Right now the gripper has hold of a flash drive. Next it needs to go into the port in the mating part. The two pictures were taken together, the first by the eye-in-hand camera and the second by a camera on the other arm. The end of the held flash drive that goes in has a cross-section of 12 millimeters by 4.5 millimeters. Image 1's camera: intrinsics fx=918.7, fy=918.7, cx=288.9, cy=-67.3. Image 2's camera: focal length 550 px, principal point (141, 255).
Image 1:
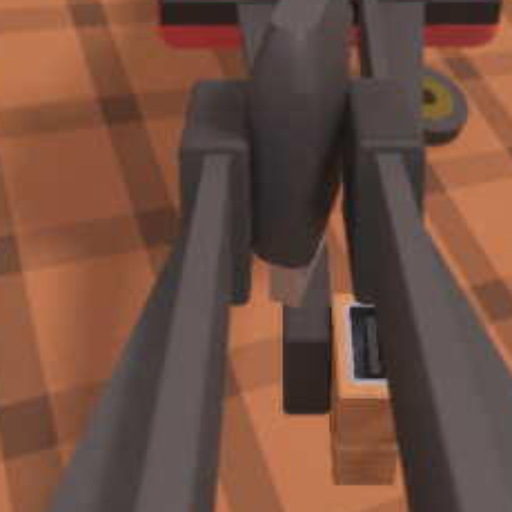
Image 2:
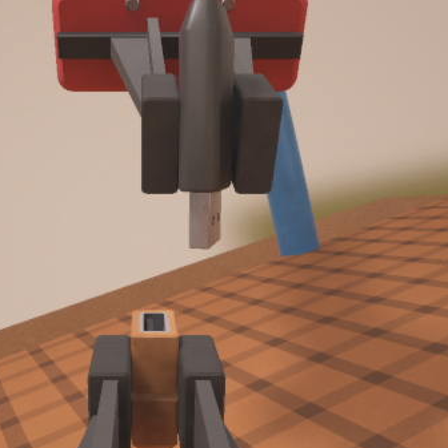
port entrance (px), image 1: (367, 341)
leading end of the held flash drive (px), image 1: (297, 270)
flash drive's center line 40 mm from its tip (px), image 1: (303, 56)
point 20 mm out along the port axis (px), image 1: (374, 257)
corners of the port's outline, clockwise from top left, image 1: (349, 306), (379, 306), (387, 379), (354, 379)
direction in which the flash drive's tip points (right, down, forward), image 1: [-0.01, 0.84, 0.54]
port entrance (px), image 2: (154, 321)
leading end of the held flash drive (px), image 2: (205, 244)
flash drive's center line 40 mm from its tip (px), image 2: (208, 51)
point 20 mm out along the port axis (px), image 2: (154, 234)
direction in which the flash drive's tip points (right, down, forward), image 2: [0.01, 0.98, 0.20]
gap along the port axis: 17.7 mm
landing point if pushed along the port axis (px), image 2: (203, 321)
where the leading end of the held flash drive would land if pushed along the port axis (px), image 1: (296, 344)
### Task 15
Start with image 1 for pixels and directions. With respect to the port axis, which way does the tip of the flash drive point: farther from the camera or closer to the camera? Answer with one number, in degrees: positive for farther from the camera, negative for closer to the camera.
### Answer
0
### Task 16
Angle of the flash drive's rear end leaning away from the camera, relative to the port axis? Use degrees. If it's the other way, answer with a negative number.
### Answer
0
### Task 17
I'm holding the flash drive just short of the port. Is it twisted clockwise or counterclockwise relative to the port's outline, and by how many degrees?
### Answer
Clockwise, 19 degrees.
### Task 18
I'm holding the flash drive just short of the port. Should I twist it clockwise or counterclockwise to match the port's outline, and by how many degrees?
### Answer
Counterclockwise, 19 degrees.
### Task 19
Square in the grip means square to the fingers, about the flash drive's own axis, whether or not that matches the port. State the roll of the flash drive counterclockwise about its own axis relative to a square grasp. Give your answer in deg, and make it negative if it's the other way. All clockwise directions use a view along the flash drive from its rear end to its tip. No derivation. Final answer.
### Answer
-19
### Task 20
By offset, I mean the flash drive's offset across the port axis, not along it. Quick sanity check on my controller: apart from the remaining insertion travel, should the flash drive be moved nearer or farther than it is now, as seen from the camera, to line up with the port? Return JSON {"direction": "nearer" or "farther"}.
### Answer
{"direction": "farther"}
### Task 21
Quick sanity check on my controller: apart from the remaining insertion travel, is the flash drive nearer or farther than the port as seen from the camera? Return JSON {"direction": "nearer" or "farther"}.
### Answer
{"direction": "nearer"}
